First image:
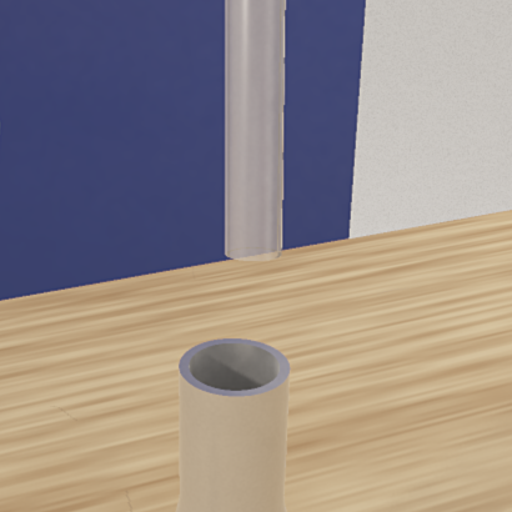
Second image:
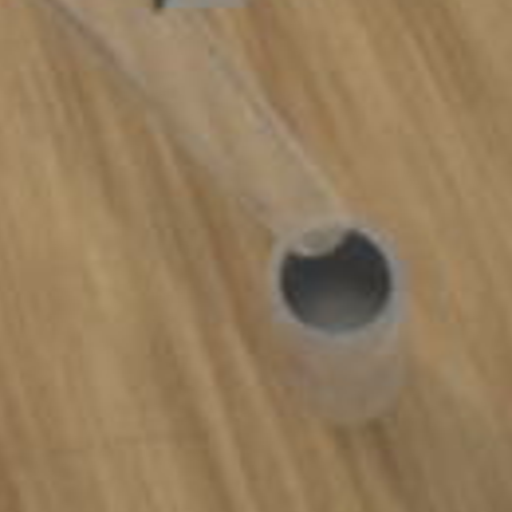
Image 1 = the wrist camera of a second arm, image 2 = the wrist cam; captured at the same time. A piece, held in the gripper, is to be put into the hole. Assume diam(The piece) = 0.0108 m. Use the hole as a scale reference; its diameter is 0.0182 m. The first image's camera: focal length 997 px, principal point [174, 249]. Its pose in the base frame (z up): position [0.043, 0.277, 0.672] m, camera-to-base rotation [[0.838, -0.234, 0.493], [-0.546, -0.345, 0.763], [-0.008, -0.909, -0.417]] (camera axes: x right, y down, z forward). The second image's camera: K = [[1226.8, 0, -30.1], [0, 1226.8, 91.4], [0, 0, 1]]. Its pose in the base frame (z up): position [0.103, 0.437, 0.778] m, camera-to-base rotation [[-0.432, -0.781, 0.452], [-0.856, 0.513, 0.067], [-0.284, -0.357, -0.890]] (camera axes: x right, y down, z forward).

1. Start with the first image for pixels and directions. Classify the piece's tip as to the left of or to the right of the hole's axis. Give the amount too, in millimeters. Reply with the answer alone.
3 mm right
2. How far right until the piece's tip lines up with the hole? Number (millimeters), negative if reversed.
-3
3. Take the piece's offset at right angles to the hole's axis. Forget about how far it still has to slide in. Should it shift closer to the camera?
Yes
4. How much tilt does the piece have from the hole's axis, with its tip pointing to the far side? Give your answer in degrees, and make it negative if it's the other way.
-11
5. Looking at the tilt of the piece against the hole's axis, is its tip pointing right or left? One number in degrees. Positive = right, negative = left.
1
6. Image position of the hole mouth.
[234, 365]
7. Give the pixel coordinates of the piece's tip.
[253, 254]
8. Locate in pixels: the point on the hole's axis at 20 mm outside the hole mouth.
[235, 276]
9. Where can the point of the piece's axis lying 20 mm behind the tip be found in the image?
[254, 150]
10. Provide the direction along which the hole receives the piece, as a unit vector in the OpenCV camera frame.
[0.01, 0.91, 0.42]
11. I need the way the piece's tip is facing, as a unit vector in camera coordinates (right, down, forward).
[0.01, 0.97, 0.24]
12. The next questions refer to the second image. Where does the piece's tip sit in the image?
[312, 221]
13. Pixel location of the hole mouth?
[334, 279]
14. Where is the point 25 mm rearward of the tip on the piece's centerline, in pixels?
[270, 173]
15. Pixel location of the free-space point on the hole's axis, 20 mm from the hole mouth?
[331, 249]
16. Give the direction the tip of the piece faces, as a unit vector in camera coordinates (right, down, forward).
[0.46, 0.35, 0.82]
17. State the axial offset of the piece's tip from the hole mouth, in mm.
23
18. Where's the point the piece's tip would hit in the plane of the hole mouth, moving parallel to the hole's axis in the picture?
[317, 257]
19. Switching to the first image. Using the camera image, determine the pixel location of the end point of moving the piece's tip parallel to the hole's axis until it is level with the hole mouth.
[250, 358]
